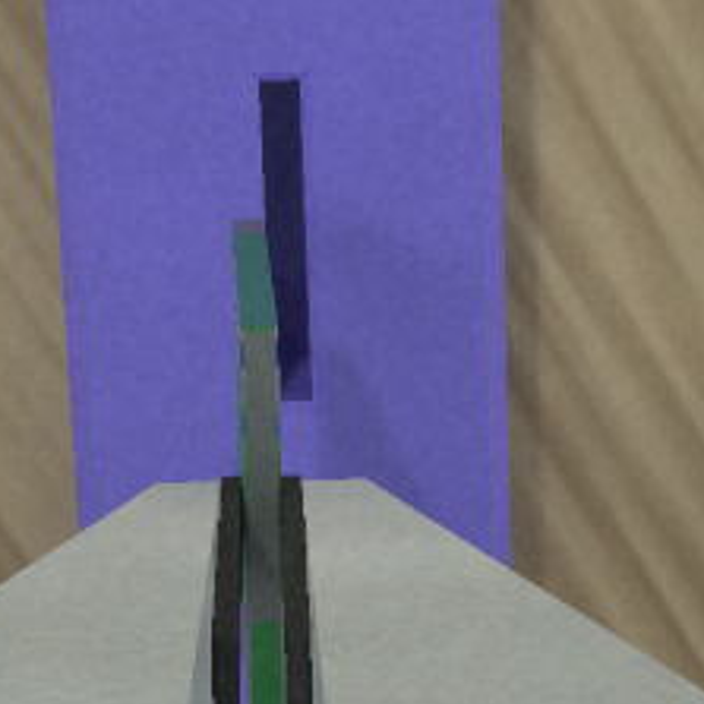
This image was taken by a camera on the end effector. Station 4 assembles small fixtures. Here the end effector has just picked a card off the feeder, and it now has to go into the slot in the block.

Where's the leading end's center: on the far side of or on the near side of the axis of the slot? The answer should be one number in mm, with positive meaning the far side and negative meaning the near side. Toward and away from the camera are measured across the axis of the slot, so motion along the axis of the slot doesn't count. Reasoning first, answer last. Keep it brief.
Leading end at (251, 394), slot at (286, 246)
Gap along the axis ≈ 20.0 mm
Pushed straight in, it lands at (249, 301)
Its miss has a component of 53.0 px to the far side
Scale that way ≈ 12.88 px/mm
Offset = 53.0 / 12.88 = 4.1 mm
Final answer: +4.1

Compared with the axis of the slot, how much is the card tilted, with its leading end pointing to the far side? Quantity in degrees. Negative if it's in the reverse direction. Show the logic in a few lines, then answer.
Leading end at (251, 394)
30 mm back along its center line: (262, 526)
If it were straight, that would be at (256, 577)
The difference has a component of 49.6 px to the near side
At about 16.4 px/mm, that's 49.6 / 16.4 = 3.0 mm
Its back end leans asin(3.0 / 30) = 6° that way, so its leading end points to the far side
Final answer: +6

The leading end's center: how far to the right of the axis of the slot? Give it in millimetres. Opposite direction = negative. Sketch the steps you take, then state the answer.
Leading end at (251, 394), slot at (286, 246)
Gap along the axis ≈ 20.0 mm
Pushed straight in, it lands at (249, 301)
Its miss has a component of 39.5 px left
Scale that way ≈ 13.51 px/mm
Offset = 39.5 / 13.51 = 2.9 mm
Final answer: -2.9

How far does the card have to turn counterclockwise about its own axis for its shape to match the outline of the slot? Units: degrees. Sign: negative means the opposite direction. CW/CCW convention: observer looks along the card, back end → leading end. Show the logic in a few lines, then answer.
Across its leading end, its midline runs from (236, 394) to (267, 394)
Matched to the slot, that would run from (236, 395) to (267, 393)
So it's rolled about 1° clockwise
Final answer: +1

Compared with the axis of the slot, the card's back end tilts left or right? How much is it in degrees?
Right, 1 deg
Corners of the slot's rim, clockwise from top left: (258, 83), (300, 81), (313, 404), (273, 405)
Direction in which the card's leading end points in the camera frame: [-0.02, -0.16, 0.99]
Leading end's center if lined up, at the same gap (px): (292, 334)
